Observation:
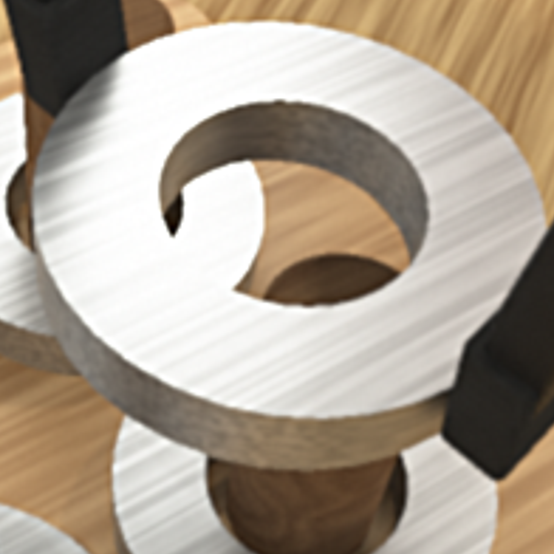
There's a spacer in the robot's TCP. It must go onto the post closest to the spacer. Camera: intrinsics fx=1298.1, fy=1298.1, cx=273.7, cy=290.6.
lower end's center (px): (282, 256)
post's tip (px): (351, 316)
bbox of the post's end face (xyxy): [274, 255, 428, 380]
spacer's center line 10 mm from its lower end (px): (292, 207)
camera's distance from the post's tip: 18.2 cm
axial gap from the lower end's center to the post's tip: 10.7 mm
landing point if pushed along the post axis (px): (273, 304)
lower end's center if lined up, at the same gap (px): (364, 268)

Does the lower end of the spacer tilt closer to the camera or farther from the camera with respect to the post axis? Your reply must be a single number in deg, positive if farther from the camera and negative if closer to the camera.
0
